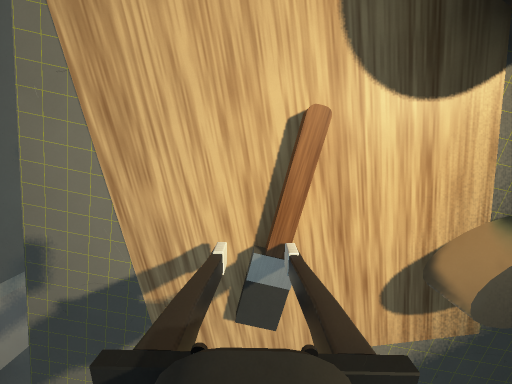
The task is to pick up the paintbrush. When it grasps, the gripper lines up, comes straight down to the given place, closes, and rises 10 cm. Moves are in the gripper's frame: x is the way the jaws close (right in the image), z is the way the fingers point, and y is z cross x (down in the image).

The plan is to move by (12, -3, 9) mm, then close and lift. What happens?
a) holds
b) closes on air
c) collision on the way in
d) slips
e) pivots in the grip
a
